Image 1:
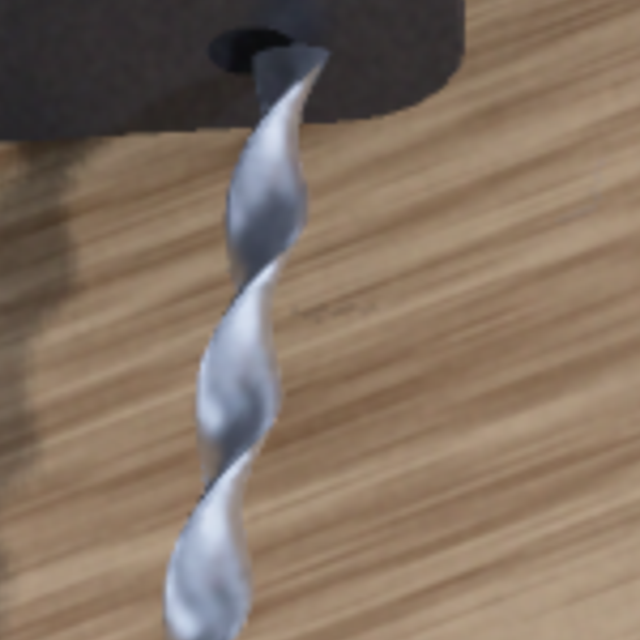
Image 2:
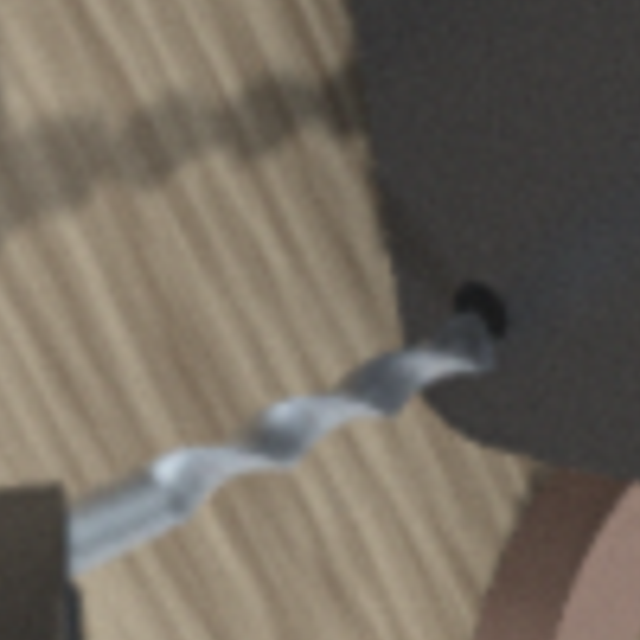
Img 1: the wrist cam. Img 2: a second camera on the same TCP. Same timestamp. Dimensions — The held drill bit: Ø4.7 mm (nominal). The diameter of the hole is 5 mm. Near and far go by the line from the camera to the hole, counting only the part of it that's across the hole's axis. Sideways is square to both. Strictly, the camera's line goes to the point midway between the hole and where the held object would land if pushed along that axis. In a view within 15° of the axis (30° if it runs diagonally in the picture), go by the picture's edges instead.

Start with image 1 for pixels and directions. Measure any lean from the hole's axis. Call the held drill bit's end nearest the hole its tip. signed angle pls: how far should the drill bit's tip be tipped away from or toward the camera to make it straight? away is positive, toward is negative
-2°
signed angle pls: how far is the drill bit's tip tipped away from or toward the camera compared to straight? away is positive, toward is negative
+2°
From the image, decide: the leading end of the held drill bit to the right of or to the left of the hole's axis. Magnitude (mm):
right, 2 mm
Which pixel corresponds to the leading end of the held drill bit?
(291, 56)
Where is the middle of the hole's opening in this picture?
(252, 51)
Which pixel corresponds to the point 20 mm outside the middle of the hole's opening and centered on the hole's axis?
(254, 368)
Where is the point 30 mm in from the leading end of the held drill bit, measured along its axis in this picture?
(217, 535)
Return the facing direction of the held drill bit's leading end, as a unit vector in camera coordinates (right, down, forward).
[0.12, -0.87, 0.47]
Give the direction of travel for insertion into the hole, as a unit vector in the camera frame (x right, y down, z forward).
[-0.02, -0.90, 0.44]
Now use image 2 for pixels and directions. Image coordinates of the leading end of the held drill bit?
(479, 340)
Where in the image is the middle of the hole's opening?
(480, 312)
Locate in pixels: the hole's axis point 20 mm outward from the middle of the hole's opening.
(312, 422)
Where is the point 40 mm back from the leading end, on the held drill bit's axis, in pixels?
(126, 511)
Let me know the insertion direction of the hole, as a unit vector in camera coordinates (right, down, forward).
[0.67, -0.35, 0.65]
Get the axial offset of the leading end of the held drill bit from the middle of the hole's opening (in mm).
0 mm
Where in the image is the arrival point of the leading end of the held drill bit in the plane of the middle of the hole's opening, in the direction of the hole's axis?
(483, 338)
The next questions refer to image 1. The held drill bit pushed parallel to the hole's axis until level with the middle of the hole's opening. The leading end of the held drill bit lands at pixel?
(291, 50)
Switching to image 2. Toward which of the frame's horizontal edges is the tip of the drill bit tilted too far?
Toward the bottom edge
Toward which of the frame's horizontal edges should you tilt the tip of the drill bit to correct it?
Toward the top edge
